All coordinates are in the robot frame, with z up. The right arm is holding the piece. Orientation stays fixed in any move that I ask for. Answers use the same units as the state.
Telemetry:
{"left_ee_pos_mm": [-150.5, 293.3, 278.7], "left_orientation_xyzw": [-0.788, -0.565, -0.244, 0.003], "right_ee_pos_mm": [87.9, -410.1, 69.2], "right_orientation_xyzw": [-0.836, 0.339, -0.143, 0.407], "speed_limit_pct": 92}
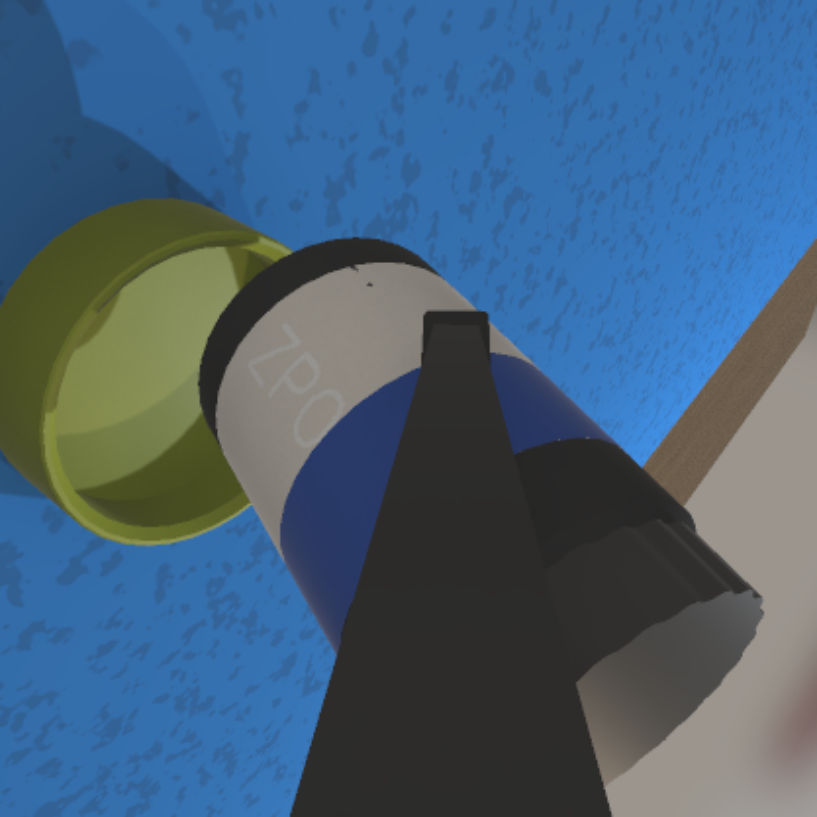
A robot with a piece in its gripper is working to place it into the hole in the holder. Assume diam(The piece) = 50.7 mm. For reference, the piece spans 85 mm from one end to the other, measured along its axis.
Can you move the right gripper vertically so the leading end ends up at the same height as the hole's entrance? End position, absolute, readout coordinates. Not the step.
[87.9, -410.1, 53.4]

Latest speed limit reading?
92%
